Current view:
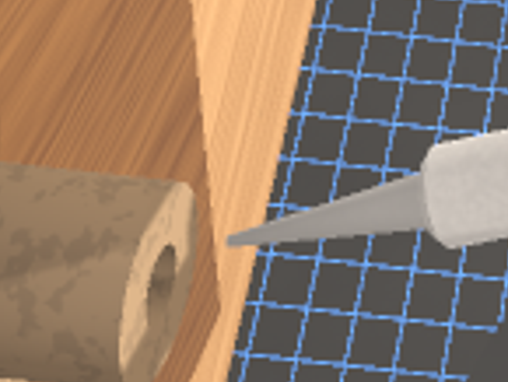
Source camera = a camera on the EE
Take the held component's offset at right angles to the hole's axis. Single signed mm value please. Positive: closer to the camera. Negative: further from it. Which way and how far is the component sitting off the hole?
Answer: -8.2
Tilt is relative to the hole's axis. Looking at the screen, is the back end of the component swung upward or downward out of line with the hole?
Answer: upward
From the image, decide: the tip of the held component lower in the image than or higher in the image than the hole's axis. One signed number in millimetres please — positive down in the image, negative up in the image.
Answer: -4.3
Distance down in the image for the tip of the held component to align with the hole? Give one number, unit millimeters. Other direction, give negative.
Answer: +4.3
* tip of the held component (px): (228, 241)
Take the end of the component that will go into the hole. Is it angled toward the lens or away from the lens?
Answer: Away from the lens
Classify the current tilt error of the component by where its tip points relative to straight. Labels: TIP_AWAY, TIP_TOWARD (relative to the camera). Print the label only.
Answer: TIP_AWAY
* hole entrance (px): (161, 285)
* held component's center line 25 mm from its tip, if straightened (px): (498, 271)
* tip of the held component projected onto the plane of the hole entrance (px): (199, 238)
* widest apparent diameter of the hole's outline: 85 px
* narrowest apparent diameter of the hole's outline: 24 px
